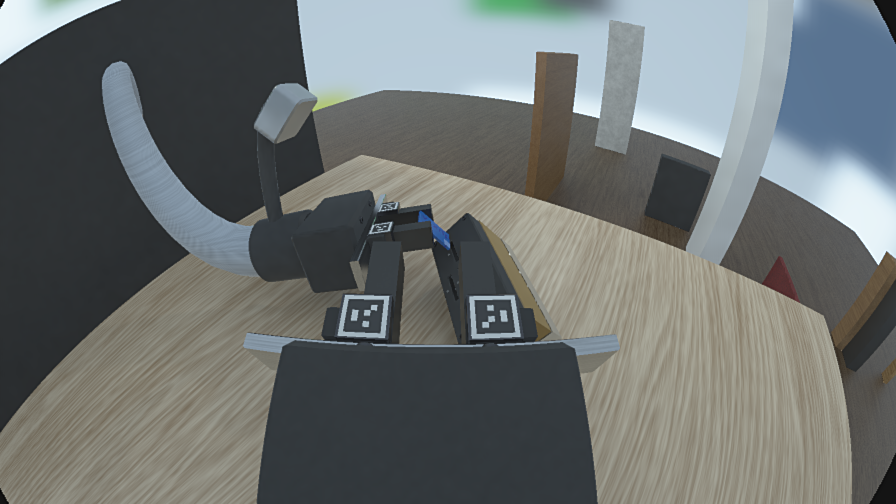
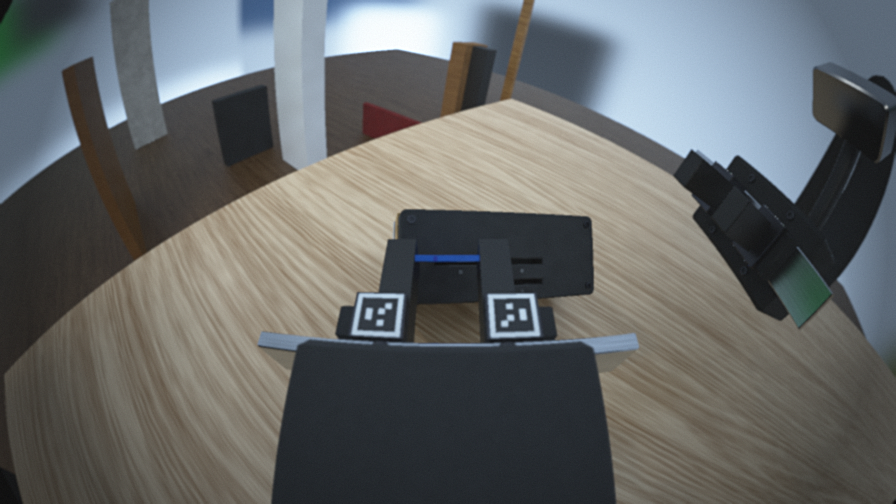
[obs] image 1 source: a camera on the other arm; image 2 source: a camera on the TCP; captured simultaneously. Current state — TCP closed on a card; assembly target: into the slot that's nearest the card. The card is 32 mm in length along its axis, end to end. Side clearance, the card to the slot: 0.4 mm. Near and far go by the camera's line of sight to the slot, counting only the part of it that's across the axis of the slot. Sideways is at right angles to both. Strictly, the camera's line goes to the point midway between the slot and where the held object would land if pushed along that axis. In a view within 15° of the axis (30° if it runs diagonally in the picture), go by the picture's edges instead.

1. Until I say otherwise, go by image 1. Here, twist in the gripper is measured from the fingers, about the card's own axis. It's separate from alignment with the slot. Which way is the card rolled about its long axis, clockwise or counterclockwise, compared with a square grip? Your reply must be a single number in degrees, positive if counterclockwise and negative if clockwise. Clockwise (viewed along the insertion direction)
0
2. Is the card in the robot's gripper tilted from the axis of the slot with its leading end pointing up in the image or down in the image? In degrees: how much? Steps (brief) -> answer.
Leading end at (448, 242)
30 mm back along its center line: (421, 218)
If it were straight, that would be at (422, 222)
The difference has a component of 2.7 px up in the image
At about 1.31 px/mm, that's 2.7 / 1.31 = 2.1 mm
Its back end leans asin(2.1 / 30) = 4° that way, so its leading end points down in the image
Answer: down, 4°
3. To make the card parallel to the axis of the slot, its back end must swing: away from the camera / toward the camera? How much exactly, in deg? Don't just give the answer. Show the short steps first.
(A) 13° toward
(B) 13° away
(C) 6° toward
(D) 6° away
If it were straight, the card would be seen about 56° from end-on
It's seen about 69° from end-on
Its back end leans 69 - 56 = 13° away from the camera, so its leading end points toward the camera
Answer: A
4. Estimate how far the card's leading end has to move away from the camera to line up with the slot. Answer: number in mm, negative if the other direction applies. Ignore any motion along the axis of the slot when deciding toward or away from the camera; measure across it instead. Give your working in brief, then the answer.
Image 1: leading end at (448, 242), slot at (453, 250)
Image 2: leading end at (449, 259), slot at (460, 262)
Let g be the gap along the axis, d the offset away from image 1's camera, and s the offset downward in image 1
s ≈ -3.4 mm
In image 1 it looks 7.2 mm out along the axis: 0.82 g + 0.58 d = 7.2
In image 2 it looks -5.2 mm out along the axis: 0.25 g - 0.93 d + 0.28 s = -5.2
Solving: g = 4.7 mm, d = 5.8 mm
Answer: -5.8
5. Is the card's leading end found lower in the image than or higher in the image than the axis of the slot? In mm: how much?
higher, 3.4 mm
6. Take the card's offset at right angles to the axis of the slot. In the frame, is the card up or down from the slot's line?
It's up from the line in the frame.
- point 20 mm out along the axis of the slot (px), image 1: (436, 238)
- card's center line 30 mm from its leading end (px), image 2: (447, 258)
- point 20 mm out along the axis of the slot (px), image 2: (471, 261)
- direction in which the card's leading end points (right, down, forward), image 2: [0.00, 0.05, 1.00]
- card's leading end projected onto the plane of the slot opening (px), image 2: (447, 259)
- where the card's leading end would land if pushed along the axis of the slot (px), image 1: (452, 245)
